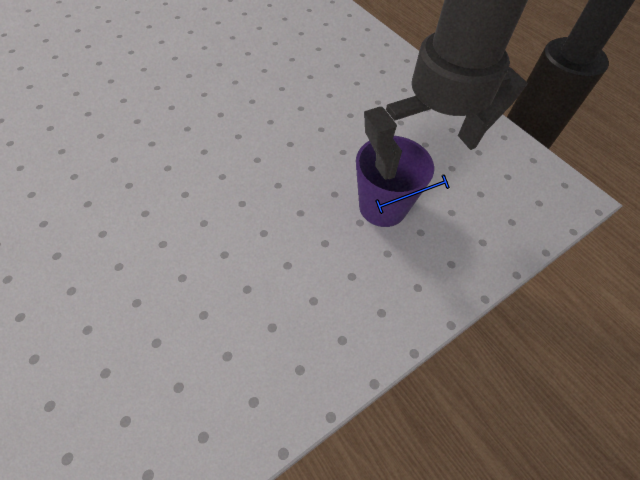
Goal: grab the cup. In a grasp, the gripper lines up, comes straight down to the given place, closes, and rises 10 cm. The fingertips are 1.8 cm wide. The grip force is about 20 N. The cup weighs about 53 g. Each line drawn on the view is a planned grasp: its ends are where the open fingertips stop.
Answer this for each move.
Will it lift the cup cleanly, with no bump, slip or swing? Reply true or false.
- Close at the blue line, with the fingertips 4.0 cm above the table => false
